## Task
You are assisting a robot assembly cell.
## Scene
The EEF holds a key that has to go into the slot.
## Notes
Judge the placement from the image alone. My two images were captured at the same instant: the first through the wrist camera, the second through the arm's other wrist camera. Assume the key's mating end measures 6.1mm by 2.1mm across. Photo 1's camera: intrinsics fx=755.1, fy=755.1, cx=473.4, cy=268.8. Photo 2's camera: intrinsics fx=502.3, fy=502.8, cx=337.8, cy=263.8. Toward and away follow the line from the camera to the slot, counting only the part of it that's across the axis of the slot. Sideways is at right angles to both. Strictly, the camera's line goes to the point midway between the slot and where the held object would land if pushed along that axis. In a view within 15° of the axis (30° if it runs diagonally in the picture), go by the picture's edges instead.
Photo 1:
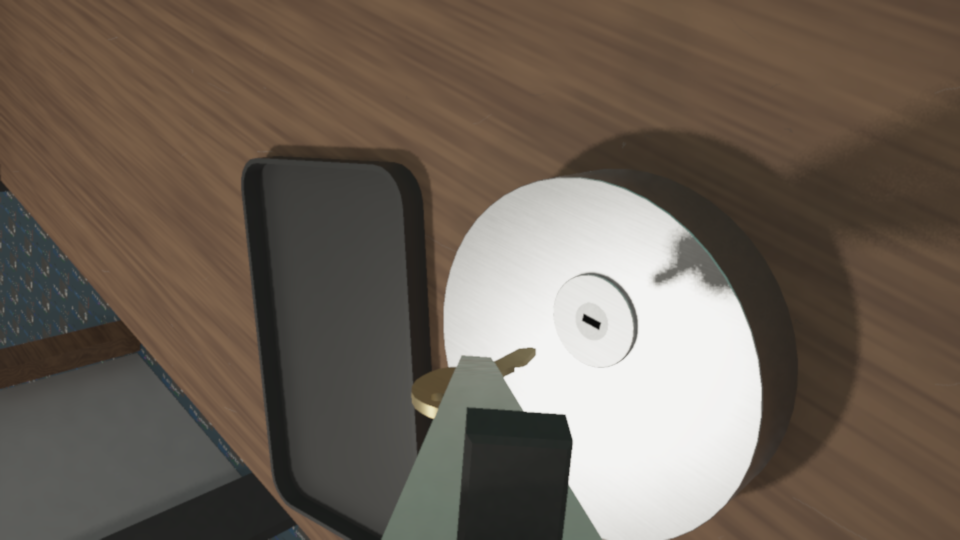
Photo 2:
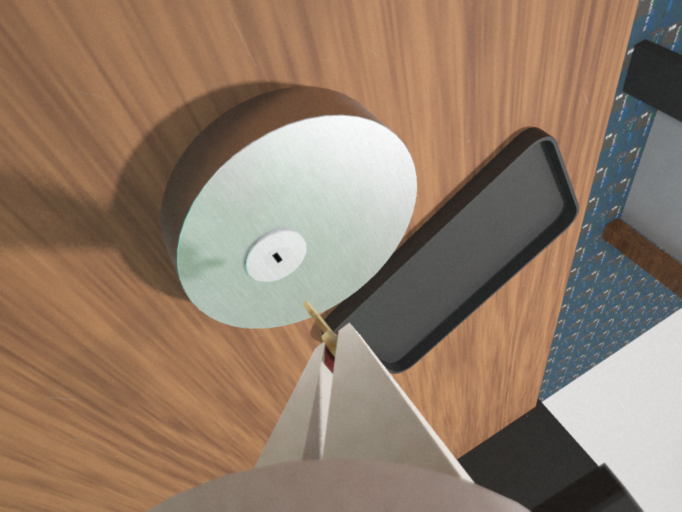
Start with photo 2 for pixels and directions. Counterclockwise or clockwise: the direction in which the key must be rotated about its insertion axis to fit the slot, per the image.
clockwise
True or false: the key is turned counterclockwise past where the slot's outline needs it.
True
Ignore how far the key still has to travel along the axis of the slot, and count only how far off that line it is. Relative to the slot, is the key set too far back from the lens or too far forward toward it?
Too far forward toward the lens, 1.7 mm.
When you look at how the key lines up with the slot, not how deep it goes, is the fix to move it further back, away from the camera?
Yes
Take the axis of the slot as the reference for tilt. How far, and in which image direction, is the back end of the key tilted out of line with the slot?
4.6° to the right
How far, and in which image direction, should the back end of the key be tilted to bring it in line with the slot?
4.6° to the left
